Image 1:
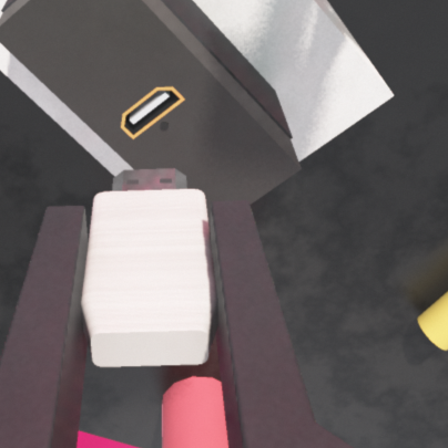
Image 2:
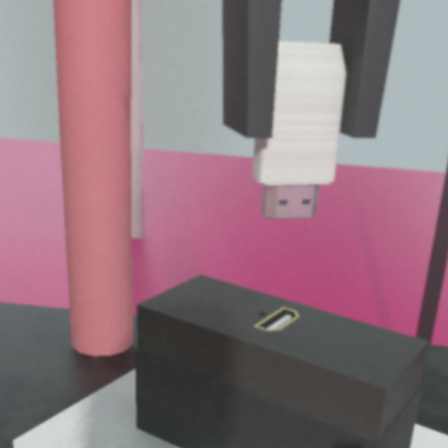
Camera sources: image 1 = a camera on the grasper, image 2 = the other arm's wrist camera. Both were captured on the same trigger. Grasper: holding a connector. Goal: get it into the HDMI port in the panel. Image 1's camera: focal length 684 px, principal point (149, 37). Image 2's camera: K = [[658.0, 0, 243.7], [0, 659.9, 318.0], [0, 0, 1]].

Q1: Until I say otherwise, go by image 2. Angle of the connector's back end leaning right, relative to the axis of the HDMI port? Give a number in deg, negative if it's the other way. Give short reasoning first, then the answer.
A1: Leading end at (290, 216)
30 mm back along its center line: (300, 91)
If it were straight, that would be at (300, 91)
The difference has a component of 0.0 px left
At about 4.27 px/mm, that's 0.0 / 4.27 = 0.0 mm
Its back end leans asin(0.0 / 30) = 0° that way
Answer: 0
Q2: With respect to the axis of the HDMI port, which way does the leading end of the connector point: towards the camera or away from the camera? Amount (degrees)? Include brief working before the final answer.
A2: If it were straight, the connector would be seen about 74° from end-on
It's seen about 74° from end-on
Its back end leans 74 - 74 = 0°
Answer: 0°
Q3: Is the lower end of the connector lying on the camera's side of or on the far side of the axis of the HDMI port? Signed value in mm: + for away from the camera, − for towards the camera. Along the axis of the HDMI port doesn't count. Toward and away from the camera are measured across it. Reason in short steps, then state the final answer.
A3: Image 2: leading end at (290, 216), HDMI port at (279, 319)
Image 1: leading end at (149, 178), HDMI port at (149, 110)
Let g be the gap along the axis, d the offset away from image 2's camera, and s the offset to the right in image 2
s ≈ 0.4 mm
In image 2 it looks 26.3 mm out along the axis: 0.91 g + 0.42 d = 26.3
In image 1 it looks 13.1 mm out along the axis: 0.49 g + 0.82 d - 0.31 s = 13.1
Solving: g = 29.6 mm, d = -1.6 mm
Answer: -1.6
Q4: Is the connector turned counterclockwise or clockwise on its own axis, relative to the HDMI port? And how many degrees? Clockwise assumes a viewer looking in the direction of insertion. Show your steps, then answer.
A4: Across its leading end, its midline runs from (264, 217) to (315, 215)
Matched to the HDMI port, that would run from (276, 222) to (302, 210)
So it's rolled about 39° clockwise
Answer: clockwise, 39°
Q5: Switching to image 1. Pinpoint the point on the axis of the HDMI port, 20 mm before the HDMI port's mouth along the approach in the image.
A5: (149, 157)
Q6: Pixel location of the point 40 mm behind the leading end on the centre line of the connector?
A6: (149, 345)
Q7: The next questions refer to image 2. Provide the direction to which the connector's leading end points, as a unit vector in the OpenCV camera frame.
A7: [-0.05, 0.91, 0.42]
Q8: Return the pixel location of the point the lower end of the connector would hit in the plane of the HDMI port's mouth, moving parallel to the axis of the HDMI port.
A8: (280, 322)
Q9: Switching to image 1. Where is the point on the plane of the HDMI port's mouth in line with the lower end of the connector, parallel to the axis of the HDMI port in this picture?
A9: (149, 104)
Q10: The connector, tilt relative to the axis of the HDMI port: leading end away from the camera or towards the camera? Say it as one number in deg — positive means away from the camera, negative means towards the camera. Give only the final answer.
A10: 0
